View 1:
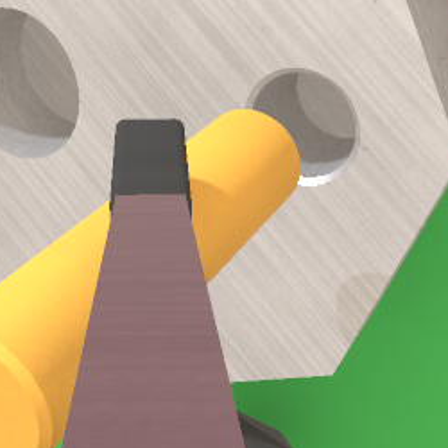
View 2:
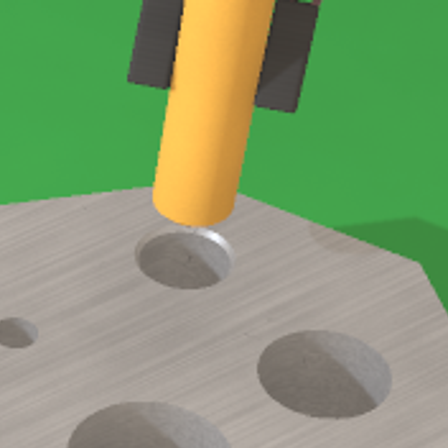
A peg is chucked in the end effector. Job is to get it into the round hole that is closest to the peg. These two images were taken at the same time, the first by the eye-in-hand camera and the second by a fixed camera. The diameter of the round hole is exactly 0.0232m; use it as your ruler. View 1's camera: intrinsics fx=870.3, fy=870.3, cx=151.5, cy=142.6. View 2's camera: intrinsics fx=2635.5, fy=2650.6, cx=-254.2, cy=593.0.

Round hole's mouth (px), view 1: [299, 127]
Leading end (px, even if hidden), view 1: [253, 157]
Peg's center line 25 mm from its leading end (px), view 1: [192, 212]
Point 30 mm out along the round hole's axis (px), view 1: [237, 179]
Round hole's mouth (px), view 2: [185, 256]
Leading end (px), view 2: [192, 203]
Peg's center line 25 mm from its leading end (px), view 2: [207, 122]
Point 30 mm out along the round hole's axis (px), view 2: [197, 161]
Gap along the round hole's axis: 18 mm
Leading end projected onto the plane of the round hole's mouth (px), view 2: [185, 262]
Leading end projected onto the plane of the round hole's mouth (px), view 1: [290, 127]
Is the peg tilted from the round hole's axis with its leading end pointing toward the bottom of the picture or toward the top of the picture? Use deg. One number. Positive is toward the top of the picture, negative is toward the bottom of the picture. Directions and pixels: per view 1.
2
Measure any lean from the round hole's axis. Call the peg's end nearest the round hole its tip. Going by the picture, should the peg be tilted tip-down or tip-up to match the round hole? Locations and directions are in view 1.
tip-down
